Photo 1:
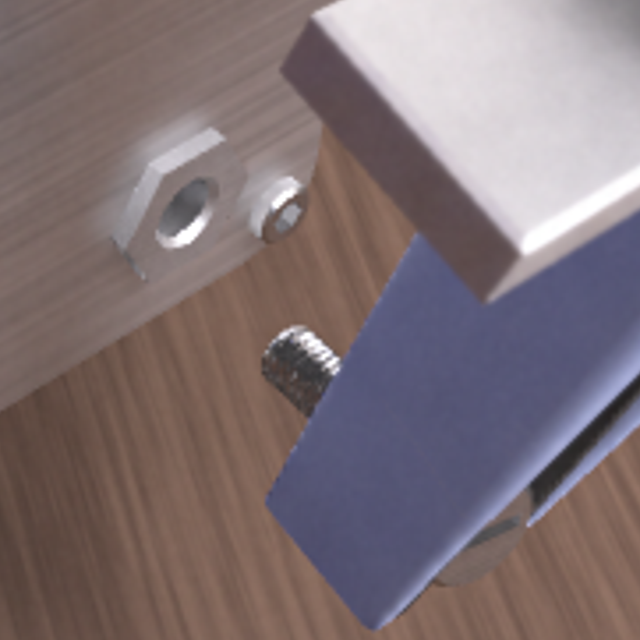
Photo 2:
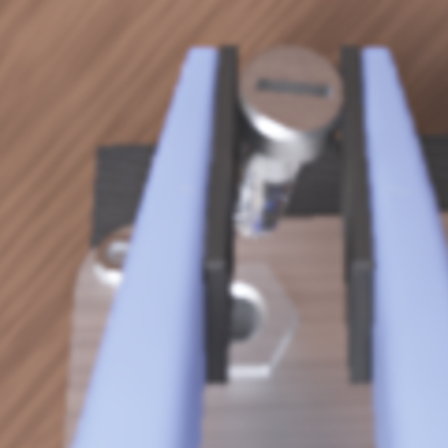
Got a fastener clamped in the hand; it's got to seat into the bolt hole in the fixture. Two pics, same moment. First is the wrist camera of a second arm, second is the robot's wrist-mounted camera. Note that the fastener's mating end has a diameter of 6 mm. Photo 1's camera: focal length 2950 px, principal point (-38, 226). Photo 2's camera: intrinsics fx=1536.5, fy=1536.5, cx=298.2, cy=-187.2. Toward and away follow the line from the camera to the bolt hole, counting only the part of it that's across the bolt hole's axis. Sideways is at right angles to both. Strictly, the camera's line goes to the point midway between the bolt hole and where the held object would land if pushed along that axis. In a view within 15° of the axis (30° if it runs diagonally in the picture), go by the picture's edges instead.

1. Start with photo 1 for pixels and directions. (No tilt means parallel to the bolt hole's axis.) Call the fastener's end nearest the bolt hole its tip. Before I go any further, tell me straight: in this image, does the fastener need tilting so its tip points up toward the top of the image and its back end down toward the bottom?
No

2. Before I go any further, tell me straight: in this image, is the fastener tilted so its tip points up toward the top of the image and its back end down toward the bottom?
Yes

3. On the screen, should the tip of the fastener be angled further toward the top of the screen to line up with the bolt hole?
No

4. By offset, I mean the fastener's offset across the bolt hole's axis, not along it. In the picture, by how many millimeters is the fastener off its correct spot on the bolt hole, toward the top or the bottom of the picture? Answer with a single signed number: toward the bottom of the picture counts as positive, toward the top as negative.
+4.6 mm

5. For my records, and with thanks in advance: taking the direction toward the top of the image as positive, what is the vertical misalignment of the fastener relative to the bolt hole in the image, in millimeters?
-4.6 mm

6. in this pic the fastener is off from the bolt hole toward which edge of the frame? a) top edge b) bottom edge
b

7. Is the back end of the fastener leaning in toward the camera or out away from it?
toward

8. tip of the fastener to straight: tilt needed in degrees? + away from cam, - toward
-10°

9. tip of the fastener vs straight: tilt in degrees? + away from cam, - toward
+10°
